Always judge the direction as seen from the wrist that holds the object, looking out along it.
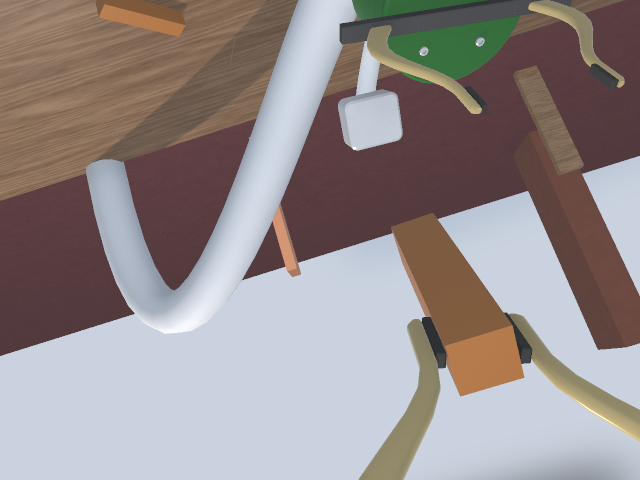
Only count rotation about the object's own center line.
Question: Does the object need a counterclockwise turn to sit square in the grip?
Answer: no
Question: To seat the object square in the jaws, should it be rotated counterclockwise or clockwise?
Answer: clockwise
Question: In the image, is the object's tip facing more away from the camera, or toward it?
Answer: away
